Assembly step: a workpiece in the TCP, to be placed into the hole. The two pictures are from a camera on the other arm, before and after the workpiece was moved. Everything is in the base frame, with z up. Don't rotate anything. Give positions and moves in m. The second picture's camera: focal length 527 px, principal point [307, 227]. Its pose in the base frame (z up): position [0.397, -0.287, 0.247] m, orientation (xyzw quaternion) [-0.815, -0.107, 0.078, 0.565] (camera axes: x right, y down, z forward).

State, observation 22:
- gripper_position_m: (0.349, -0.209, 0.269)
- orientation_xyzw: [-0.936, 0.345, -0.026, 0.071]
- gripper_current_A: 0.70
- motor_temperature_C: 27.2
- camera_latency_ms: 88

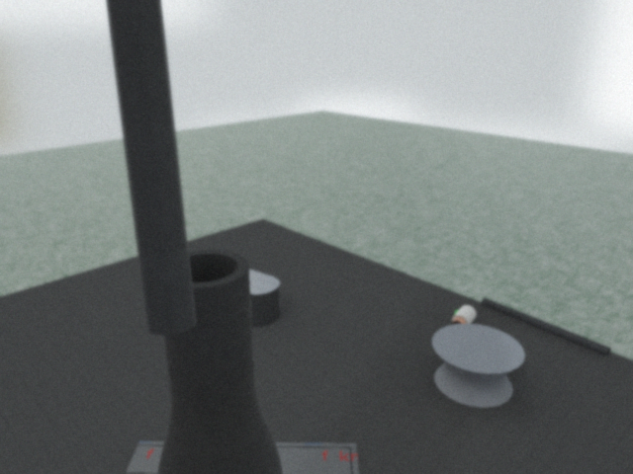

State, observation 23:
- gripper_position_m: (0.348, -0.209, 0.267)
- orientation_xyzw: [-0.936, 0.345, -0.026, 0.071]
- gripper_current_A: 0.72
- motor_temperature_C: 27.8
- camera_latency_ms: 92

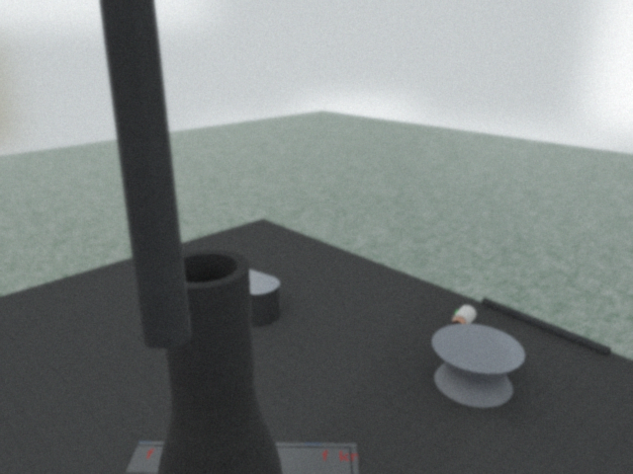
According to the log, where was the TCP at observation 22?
(0.349, -0.209, 0.269)
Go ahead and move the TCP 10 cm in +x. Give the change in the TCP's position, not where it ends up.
(0.100, 0.000, 0.000)
